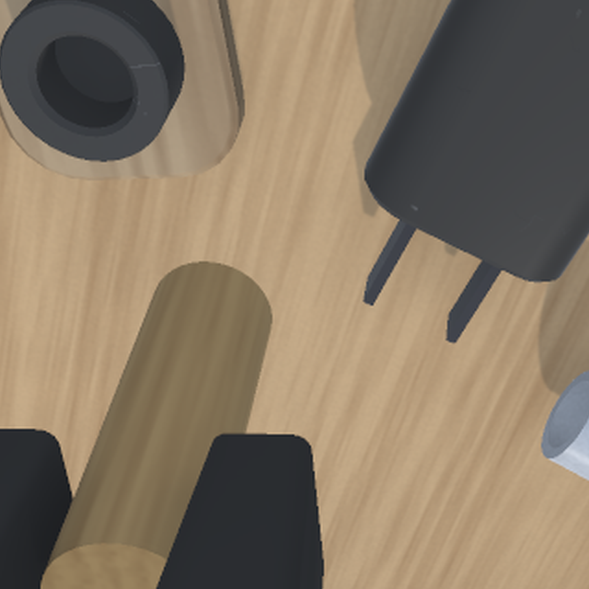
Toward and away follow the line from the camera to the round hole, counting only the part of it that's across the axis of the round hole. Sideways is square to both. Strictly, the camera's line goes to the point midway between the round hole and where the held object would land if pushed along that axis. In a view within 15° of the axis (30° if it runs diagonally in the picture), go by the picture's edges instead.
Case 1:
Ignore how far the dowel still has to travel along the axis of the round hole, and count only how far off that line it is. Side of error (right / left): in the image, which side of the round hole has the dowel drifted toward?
Right

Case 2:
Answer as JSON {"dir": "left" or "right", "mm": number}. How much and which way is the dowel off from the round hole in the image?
{"dir": "right", "mm": 20.7}

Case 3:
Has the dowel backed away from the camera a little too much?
No
